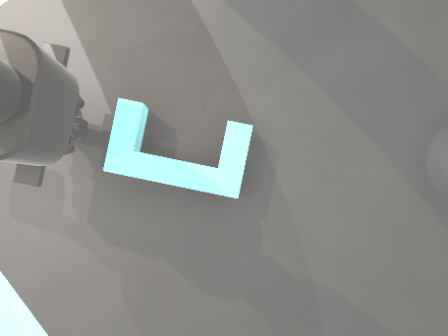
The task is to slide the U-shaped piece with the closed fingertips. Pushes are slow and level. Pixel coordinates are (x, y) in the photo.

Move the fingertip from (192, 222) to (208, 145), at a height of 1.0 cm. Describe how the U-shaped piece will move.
It slides, and turns counterclockwise by about 40° (seen from above).
